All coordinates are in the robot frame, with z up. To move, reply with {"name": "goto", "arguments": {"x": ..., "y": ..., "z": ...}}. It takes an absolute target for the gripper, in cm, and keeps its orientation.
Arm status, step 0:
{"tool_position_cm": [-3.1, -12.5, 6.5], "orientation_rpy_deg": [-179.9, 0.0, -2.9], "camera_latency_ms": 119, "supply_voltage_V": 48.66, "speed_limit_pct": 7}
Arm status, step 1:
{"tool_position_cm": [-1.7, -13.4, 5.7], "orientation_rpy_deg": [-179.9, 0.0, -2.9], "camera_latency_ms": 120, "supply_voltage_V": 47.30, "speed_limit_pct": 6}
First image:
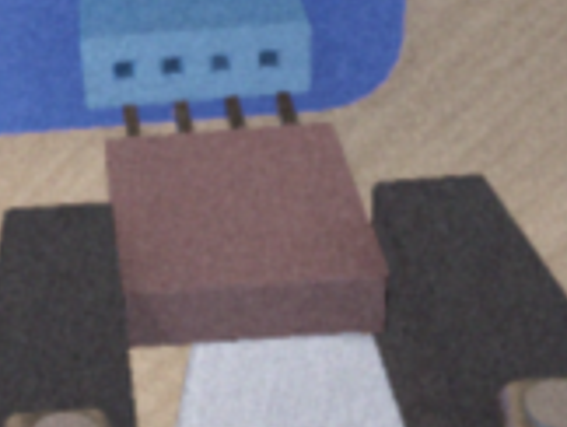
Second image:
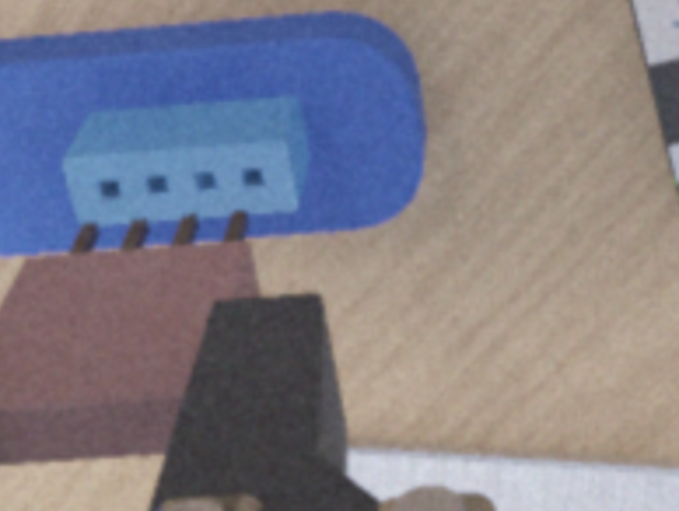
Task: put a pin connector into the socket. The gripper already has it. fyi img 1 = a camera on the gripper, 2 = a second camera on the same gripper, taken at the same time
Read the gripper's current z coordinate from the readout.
5.7

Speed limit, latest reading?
6%

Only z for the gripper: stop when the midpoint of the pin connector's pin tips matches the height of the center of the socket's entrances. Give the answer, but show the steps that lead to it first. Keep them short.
Now at [-1.7, -13.4, 5.7]
Move by [0.0, 0.0, -0.8]
x: -1.7 + 0.0 = -1.7
y: -13.4 + 0.0 = -13.4
z: 5.7 - 0.8 = 4.9
So: {"name": "goto", "arguments": {"x": -1.7, "y": -13.4, "z": 4.9}}

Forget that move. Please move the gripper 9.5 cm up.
{"name": "goto", "arguments": {"x": -1.7, "y": -13.4, "z": 15.2}}
